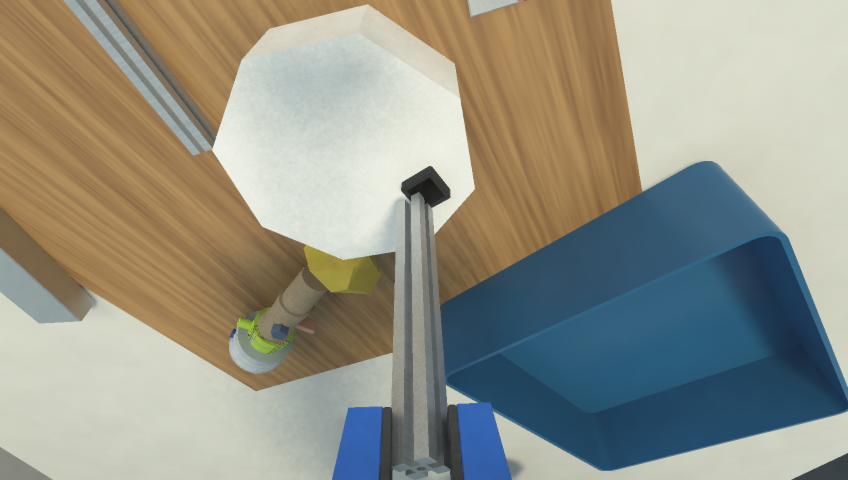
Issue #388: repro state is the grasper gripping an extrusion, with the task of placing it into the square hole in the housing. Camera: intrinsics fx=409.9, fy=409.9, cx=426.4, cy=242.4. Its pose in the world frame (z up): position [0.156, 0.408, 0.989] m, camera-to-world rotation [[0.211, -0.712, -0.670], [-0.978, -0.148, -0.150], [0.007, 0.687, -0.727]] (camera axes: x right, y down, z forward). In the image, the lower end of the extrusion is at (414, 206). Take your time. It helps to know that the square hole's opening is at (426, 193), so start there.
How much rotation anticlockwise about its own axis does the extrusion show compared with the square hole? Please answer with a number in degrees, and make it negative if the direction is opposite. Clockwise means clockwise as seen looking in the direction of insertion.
-3.3

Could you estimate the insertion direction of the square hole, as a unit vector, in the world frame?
[0.00, 0.00, -1.00]

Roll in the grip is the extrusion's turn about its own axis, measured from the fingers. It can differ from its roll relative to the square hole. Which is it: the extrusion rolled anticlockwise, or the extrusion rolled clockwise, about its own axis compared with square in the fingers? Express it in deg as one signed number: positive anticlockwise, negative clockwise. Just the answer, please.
31.4

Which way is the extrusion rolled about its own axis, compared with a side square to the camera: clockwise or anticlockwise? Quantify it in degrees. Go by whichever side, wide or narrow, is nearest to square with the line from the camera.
anticlockwise, 31.3°

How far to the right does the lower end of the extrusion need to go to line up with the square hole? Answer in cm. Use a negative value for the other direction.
0.42

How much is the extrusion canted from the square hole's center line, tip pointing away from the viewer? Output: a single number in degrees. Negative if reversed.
0.9

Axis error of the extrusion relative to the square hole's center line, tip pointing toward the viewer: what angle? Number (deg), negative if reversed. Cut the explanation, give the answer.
-0.9

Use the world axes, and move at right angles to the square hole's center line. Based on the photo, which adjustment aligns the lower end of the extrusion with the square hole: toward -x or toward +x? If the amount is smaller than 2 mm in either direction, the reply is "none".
+x

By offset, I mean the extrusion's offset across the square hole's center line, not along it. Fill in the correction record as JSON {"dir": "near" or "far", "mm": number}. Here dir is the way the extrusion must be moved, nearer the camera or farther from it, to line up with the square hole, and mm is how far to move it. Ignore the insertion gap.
{"dir": "near", "mm": 5.6}

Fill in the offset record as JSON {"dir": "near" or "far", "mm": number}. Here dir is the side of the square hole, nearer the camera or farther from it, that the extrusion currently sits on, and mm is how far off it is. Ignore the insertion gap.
{"dir": "far", "mm": 5.6}

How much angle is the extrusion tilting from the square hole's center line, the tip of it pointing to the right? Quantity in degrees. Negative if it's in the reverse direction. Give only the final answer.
-1.7
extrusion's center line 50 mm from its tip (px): (417, 308)
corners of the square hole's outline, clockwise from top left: (406, 190), (429, 177), (445, 196), (422, 208)
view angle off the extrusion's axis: 37.4°
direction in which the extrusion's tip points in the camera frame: [-0.04, -0.68, 0.74]
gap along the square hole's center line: 0.09 cm
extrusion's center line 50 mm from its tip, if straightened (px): (412, 310)
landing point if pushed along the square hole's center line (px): (414, 205)
